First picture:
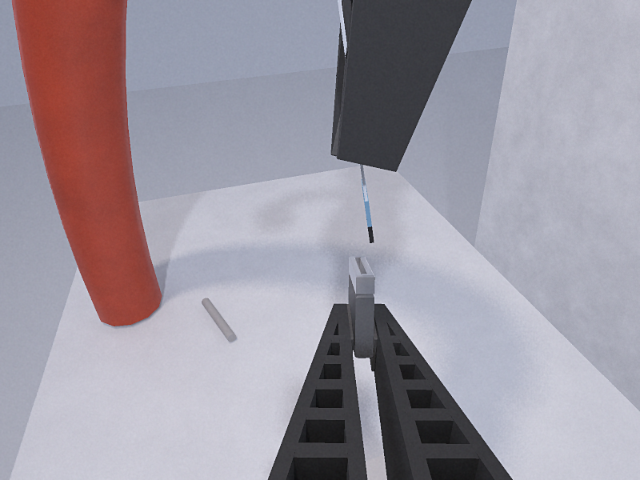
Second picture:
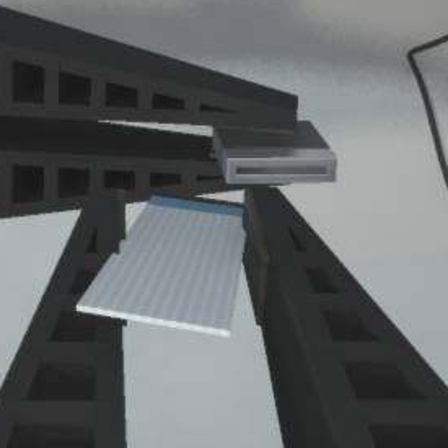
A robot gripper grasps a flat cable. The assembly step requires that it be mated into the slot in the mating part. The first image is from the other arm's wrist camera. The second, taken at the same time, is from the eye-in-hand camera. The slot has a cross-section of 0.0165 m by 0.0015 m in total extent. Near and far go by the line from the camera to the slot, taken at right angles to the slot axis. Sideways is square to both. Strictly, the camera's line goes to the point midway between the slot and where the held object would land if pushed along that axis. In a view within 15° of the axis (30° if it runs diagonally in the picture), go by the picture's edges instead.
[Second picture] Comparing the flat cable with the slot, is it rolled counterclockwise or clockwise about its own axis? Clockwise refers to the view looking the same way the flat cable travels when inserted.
Clockwise
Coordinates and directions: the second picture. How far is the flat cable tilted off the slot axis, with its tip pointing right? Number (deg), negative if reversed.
7
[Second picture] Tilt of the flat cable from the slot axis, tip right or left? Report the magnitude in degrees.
Right, 7°
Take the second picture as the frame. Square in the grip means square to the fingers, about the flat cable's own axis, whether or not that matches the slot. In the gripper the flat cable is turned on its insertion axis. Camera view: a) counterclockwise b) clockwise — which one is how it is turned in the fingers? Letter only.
b
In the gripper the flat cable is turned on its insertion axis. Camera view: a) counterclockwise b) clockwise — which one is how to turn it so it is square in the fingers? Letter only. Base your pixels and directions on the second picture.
a
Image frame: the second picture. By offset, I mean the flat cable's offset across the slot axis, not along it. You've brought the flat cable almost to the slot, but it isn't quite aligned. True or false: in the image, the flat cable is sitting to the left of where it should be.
True
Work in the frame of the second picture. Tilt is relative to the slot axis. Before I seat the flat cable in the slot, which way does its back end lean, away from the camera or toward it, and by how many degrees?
Toward the camera, by 14 degrees.
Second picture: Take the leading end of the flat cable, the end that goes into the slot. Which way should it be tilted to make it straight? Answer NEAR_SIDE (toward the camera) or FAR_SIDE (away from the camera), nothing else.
NEAR_SIDE
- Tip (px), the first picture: (369, 228)
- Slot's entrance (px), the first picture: (361, 265)
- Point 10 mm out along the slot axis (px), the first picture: (361, 230)
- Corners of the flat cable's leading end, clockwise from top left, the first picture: (366, 216), (369, 215), (374, 242), (369, 243)
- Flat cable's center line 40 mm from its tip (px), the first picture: (345, 50)
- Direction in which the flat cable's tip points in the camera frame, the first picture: [0.17, 0.90, 0.41]
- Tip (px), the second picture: (202, 200)
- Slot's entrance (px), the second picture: (282, 171)
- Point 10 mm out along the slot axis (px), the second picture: (293, 191)
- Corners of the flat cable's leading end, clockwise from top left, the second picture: (155, 190), (251, 204), (250, 209), (155, 196)
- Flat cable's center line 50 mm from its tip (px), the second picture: (163, 292)
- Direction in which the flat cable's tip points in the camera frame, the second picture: [0.22, -0.06, 0.97]
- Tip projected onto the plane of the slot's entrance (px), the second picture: (194, 171)
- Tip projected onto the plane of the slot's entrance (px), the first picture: (368, 283)
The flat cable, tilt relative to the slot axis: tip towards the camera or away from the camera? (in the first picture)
Away
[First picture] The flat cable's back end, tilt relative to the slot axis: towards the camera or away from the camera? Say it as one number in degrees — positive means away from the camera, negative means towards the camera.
-13
